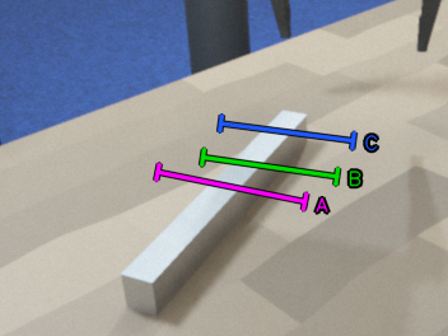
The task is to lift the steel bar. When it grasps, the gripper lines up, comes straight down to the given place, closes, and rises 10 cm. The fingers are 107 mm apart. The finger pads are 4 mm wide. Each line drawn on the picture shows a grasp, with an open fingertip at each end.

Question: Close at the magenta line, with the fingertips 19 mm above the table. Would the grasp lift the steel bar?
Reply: Yes.
